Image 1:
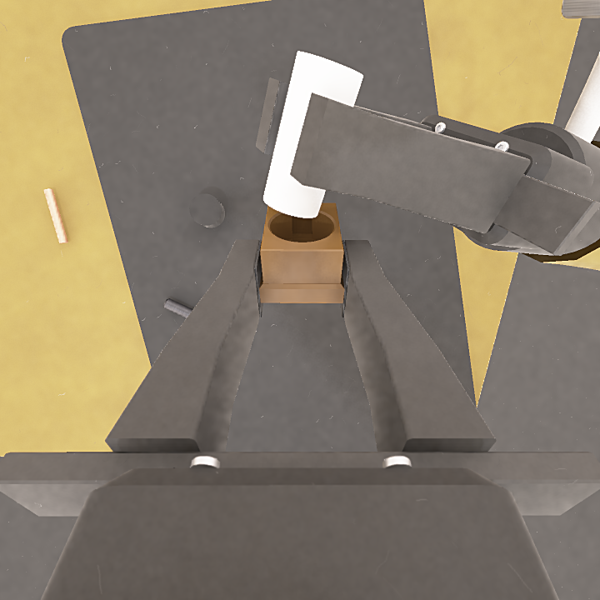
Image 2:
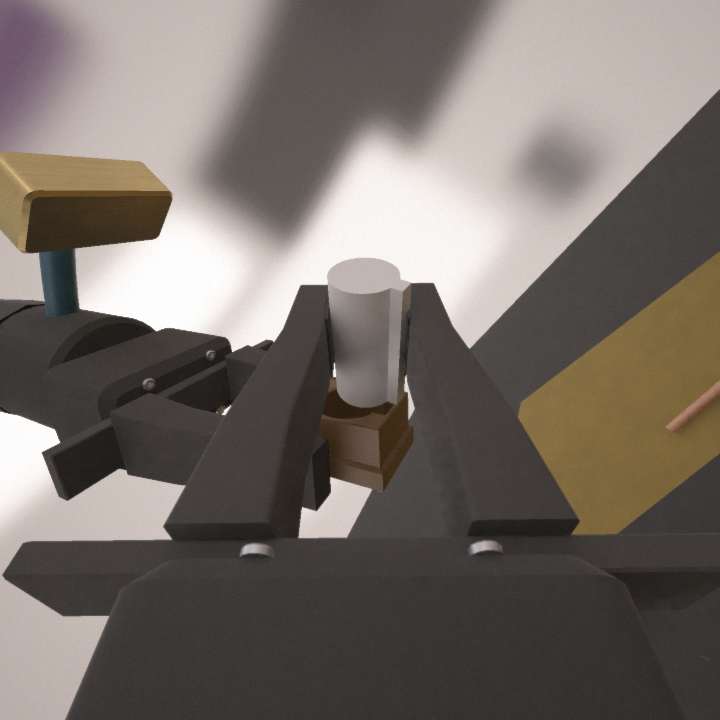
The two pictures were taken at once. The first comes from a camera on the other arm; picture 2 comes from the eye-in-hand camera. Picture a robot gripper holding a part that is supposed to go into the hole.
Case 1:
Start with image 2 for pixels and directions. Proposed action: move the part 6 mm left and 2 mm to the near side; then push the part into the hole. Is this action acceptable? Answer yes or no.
No. Swing the part's tail end 19 deg to the far side, pivoting on its leading end. Roll it 6 deg counterclockwise, as seen from its tail end. Then make that move, and push it straight in.
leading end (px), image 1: [290, 205]
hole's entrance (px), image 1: [302, 223]
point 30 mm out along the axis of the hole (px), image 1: [302, 138]
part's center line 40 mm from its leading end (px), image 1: [325, 83]
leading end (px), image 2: [366, 385]
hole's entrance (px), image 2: [349, 400]
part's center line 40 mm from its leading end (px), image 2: [364, 289]
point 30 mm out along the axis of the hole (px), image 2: [344, 321]
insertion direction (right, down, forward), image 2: [0.05, 0.93, 0.36]
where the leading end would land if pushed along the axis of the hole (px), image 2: [366, 397]
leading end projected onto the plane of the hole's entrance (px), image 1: [291, 217]

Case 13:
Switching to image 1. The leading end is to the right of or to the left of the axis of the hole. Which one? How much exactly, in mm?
left, 4 mm

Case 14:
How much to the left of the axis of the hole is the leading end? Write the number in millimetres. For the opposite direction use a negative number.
4
